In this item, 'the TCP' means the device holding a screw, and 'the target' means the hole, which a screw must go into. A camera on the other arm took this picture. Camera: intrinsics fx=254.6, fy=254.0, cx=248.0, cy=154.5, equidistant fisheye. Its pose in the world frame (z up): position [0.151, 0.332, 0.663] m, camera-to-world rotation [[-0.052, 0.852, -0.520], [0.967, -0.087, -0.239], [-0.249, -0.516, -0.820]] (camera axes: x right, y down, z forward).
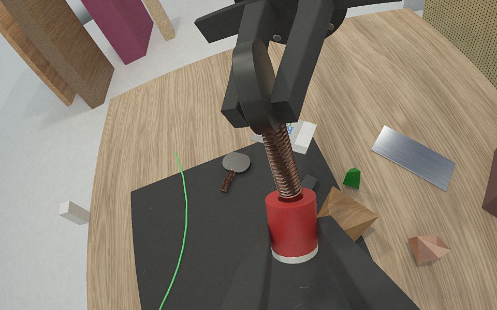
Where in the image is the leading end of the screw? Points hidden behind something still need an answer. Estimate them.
[290, 191]
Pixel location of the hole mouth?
[290, 196]
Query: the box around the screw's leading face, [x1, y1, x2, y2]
[278, 184, 301, 199]
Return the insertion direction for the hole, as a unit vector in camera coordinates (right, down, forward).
[0.14, 0.96, 0.23]
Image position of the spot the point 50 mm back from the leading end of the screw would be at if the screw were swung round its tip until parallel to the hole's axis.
[274, 66]
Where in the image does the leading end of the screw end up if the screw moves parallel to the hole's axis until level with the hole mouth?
[290, 196]
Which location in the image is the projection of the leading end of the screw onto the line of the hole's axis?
[289, 191]
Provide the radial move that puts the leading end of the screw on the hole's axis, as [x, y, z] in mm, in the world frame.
[0.1, 0.0, 0.1]
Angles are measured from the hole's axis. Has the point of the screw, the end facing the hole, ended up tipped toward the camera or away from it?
Away from it
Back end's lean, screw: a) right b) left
b
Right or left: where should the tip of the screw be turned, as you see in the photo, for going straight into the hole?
left
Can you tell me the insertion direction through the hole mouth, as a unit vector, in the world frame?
[0.69, 0.00, -0.72]
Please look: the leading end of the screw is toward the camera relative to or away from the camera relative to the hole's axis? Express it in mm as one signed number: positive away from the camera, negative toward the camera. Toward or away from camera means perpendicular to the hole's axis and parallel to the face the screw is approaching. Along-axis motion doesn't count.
+0.1
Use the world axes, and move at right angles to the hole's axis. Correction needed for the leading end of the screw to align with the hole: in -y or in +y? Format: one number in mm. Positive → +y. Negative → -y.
0.0
